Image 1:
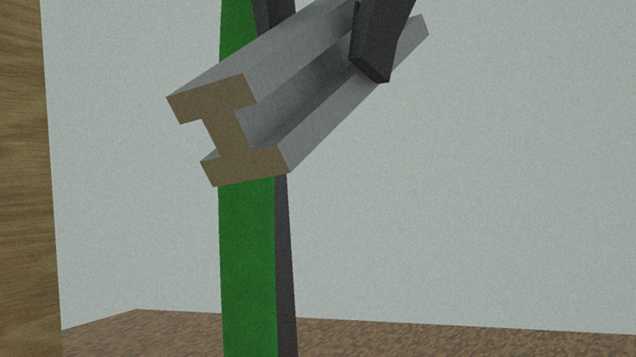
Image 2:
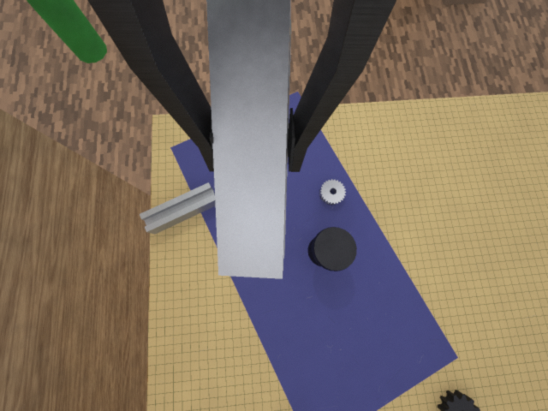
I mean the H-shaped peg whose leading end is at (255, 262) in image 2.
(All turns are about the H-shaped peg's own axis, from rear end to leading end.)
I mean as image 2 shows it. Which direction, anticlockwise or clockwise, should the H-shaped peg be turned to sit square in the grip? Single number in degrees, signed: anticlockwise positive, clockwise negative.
6

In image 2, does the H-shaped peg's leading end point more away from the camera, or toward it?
Away
